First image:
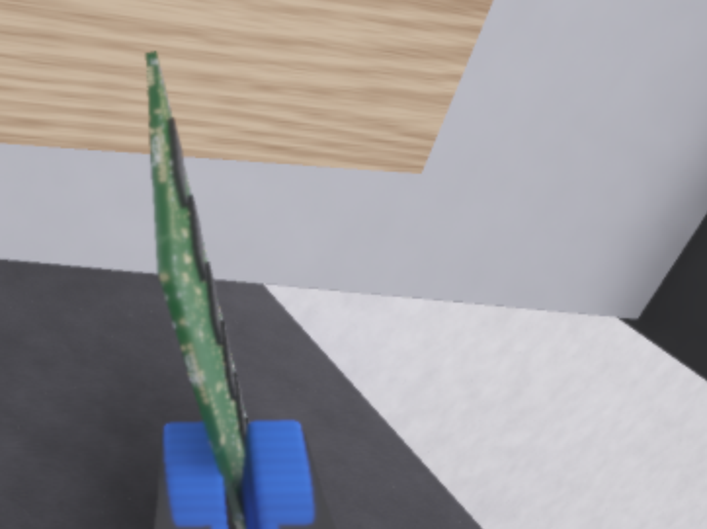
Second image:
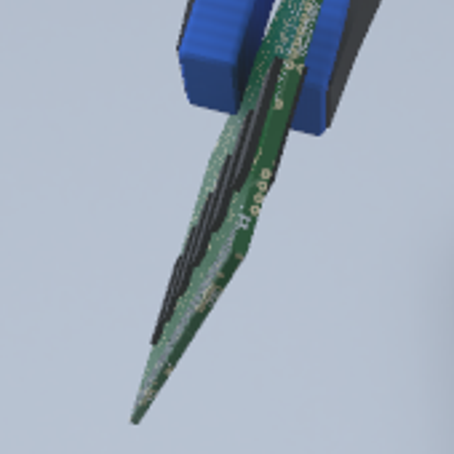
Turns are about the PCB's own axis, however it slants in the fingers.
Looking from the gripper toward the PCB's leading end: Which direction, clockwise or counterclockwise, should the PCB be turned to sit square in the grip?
clockwise
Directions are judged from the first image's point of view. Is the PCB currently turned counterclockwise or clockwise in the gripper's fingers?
counterclockwise
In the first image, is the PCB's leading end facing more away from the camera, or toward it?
away
